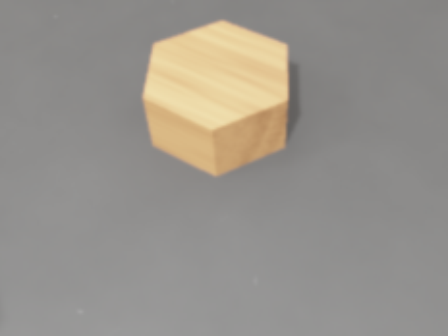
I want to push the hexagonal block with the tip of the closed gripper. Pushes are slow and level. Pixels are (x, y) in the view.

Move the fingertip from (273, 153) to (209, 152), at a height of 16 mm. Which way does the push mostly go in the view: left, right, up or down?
left

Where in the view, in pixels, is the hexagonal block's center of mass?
(219, 95)

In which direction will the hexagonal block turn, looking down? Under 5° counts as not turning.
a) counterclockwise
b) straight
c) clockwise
c
